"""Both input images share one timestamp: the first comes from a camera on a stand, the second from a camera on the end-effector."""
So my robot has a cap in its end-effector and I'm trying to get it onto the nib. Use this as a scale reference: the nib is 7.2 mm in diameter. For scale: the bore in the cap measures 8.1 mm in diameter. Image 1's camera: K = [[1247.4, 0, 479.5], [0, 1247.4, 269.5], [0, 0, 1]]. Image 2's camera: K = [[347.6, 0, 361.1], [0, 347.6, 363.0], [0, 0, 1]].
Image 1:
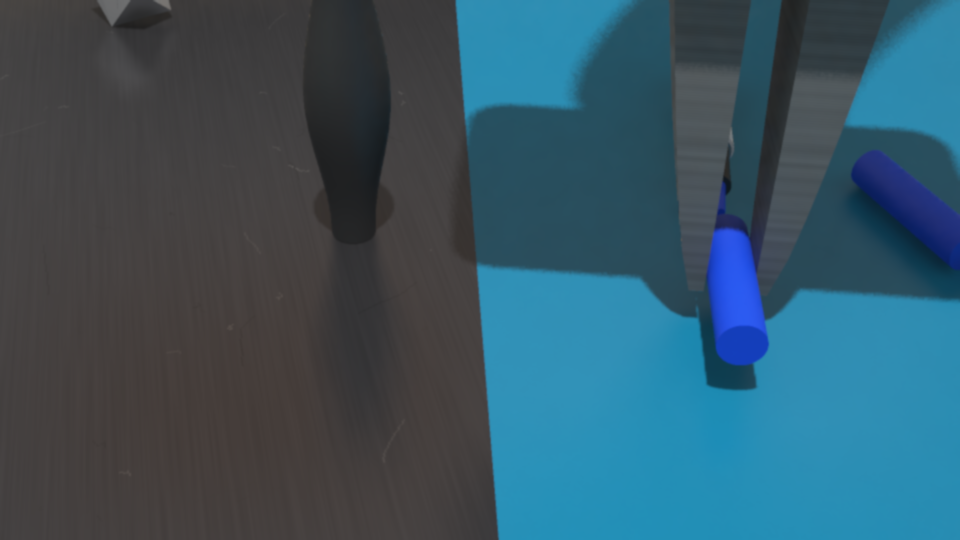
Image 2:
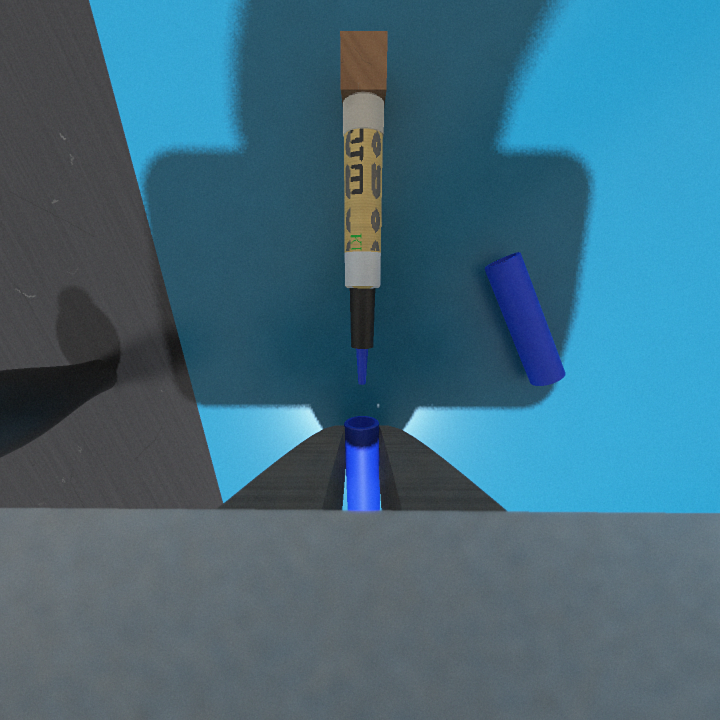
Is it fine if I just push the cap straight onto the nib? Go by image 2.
No. Shift the cap 2 mm to the far side. Then guide it straight on.
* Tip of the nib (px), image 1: [720, 212]
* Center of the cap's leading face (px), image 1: [724, 232]
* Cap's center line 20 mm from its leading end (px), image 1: [732, 286]
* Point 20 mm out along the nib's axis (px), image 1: [725, 263]
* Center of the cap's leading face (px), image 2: [361, 422]
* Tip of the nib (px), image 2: [362, 383]
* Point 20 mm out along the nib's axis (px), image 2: [361, 445]
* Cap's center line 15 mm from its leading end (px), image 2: [362, 467]
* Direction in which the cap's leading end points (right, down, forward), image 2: [-0.03, -0.97, -0.23]
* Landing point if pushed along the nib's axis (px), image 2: [361, 385]
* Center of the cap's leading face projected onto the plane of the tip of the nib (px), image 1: [721, 204]
